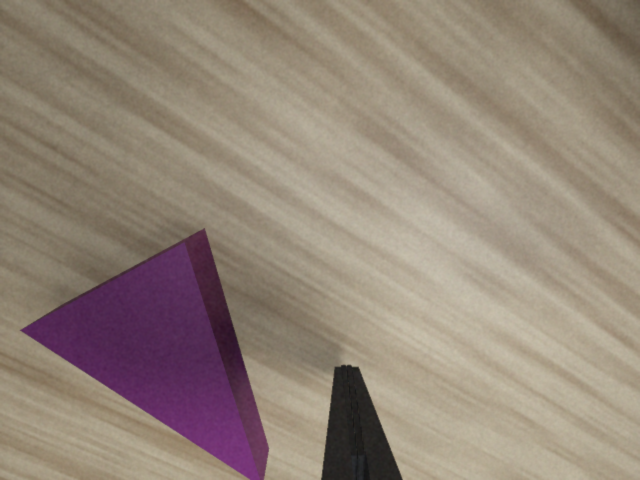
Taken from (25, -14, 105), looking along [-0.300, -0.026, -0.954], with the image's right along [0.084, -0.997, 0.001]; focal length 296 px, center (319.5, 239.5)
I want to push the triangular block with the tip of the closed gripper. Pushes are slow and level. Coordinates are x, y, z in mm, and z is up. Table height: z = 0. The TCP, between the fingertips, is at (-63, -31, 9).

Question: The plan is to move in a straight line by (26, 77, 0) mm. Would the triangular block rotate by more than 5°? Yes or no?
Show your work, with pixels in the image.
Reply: The push goes from (345, 379) to (144, 308).
In the image, it goes mostly left.
The center of mass is at (173, 350).
The push's line passes above the center of mass.
Pushing left, above the center of mass, turns it counterclockwise.
Answer: Yes

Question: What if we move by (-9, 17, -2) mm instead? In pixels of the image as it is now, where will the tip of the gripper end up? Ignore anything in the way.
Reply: (302, 392)

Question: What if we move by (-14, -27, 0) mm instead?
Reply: (406, 411)

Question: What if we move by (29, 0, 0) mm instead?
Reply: (354, 316)
